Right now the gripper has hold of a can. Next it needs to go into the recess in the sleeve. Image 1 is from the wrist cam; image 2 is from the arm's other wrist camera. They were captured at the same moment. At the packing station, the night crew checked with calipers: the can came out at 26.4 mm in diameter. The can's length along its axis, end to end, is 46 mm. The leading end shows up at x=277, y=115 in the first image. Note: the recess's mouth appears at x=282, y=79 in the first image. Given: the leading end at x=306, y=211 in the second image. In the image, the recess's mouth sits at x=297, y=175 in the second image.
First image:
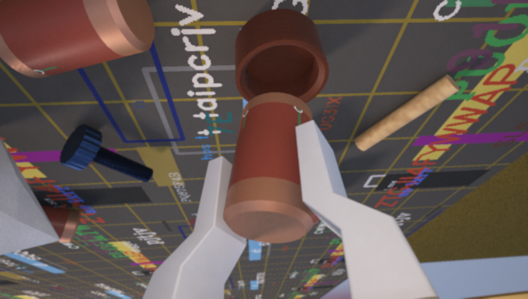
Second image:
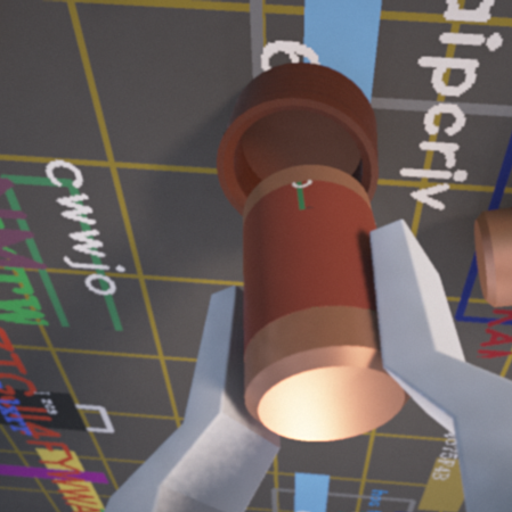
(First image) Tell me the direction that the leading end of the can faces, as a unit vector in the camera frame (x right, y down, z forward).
[0.09, -0.79, 0.61]
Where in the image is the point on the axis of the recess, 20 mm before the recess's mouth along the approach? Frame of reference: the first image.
x=287, y=117
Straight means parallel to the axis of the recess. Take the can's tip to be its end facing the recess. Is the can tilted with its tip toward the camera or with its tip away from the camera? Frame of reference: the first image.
It's tilted 6° with its tip away from the camera.
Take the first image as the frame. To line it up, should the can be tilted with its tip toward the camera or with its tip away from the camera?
Tilt it 6° with its tip toward the camera.
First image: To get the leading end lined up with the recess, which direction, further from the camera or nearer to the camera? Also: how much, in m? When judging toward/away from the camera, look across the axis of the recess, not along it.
nearer, 0.002 m
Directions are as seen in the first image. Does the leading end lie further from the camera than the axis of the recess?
yes
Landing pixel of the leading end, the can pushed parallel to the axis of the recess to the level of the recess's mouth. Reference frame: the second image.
x=312, y=167
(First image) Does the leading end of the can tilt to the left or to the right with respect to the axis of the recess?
right
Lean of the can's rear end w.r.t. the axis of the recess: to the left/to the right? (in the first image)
left
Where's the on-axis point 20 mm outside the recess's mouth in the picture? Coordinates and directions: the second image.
x=288, y=227
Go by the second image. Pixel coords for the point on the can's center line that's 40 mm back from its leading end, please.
x=327, y=375
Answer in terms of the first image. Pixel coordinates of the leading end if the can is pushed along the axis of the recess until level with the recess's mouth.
x=273, y=83
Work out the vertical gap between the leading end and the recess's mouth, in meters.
0.017 m
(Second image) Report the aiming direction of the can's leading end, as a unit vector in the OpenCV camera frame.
[-0.09, -0.73, 0.67]
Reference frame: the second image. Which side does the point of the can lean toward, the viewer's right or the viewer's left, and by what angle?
The viewer's left, 10°
